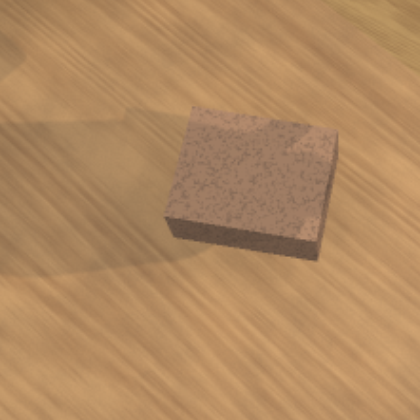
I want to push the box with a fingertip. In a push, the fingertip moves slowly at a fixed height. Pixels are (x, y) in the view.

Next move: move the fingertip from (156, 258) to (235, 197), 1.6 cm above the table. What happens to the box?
It slides, and turns clockwise by about 25° (seen from above).
